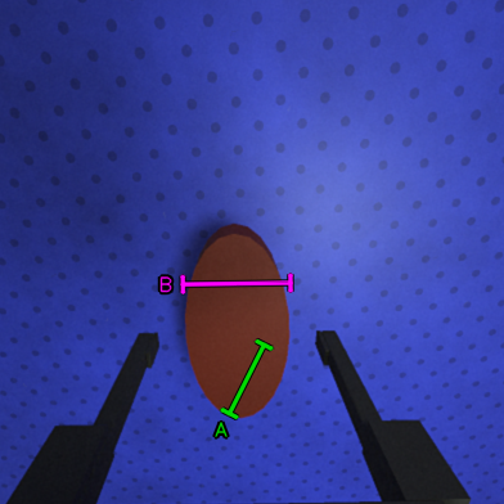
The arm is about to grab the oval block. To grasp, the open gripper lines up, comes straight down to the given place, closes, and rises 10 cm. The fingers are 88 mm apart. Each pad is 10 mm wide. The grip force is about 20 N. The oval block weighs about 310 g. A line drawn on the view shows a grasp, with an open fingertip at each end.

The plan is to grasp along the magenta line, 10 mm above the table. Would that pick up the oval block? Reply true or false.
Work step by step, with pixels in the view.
Open fingertips: (182, 284) and (290, 282)
Way in: clear.
The fingers overlap it by 21 mm from their tips.
Width at the pads: 75 mm
Once gripped, the pads press on it about 10° from head-on.
Weight: about 310 g
Center of mass: (237, 328), 39 mm horizontally from the middle of where it's gripped
The pads can hold that.
Answer: true
